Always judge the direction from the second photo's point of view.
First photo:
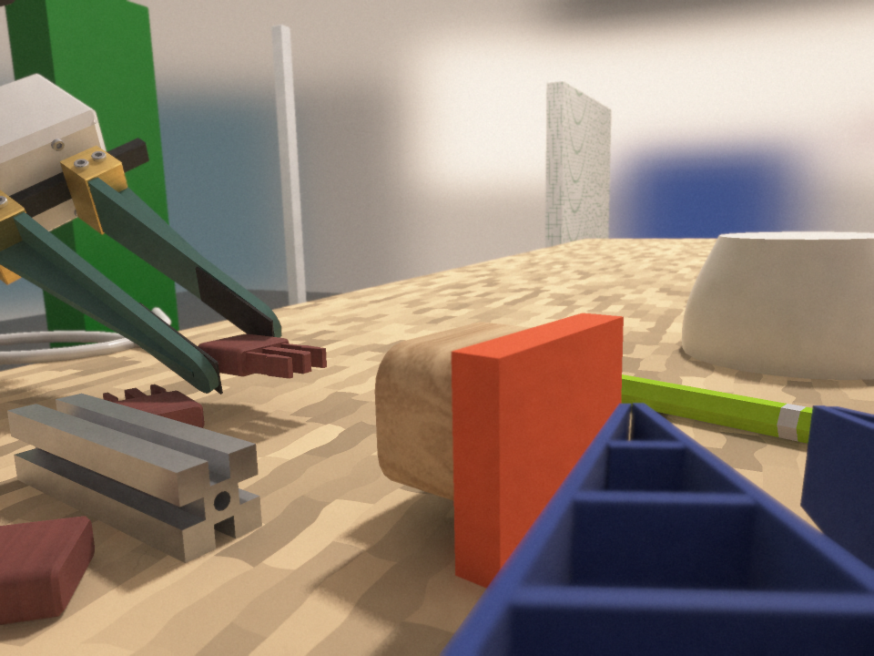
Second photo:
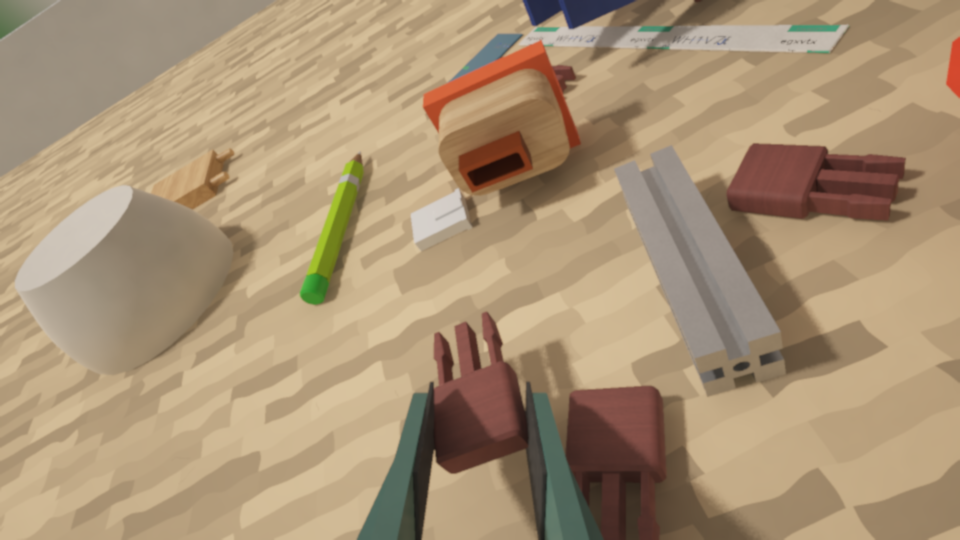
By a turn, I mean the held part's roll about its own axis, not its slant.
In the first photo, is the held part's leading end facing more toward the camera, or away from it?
toward
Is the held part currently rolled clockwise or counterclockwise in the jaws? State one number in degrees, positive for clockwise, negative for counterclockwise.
-26
